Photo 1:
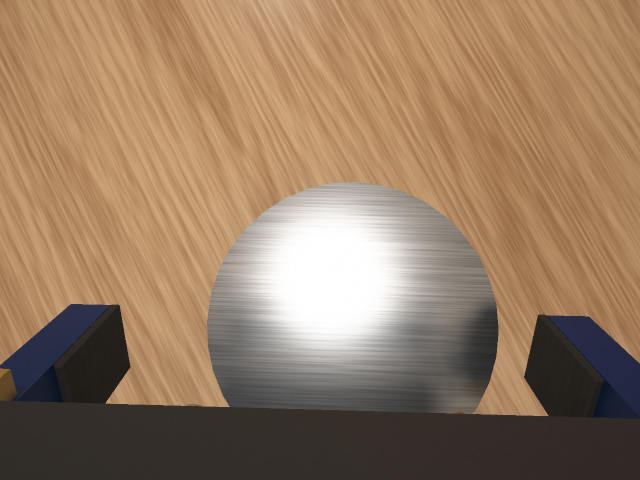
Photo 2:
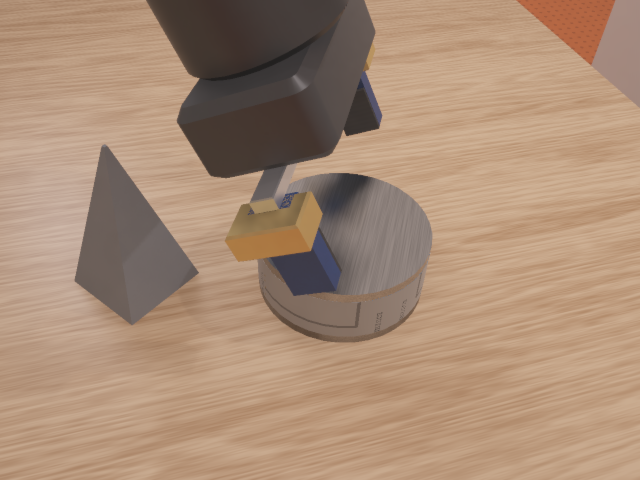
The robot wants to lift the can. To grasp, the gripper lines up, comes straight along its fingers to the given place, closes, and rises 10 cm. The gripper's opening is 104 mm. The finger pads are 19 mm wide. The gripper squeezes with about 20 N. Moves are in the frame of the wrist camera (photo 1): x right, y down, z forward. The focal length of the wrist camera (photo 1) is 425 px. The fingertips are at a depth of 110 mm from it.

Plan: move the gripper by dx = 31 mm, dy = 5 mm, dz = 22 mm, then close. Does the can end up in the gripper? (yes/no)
no
